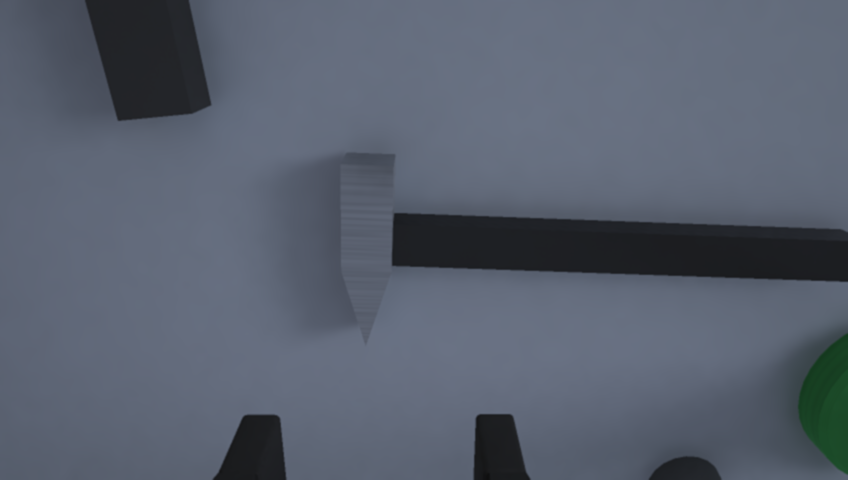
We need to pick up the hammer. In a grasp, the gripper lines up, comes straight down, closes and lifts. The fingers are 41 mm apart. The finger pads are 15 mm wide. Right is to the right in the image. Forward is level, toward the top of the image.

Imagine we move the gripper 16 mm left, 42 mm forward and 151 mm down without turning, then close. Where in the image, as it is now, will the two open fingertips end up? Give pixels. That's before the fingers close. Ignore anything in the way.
(312, 127) and (409, 127)

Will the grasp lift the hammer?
No

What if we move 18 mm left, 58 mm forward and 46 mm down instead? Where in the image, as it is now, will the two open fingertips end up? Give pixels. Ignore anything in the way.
(231, 138) and (393, 138)

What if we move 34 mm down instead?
(310, 362) and (463, 361)

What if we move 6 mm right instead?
(312, 448) and (502, 447)

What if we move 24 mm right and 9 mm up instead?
(393, 476) and (595, 475)

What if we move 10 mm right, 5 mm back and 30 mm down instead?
(348, 385) and (502, 385)

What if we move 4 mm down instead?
(287, 437) and (472, 436)

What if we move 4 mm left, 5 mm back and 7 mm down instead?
(276, 443) and (455, 442)
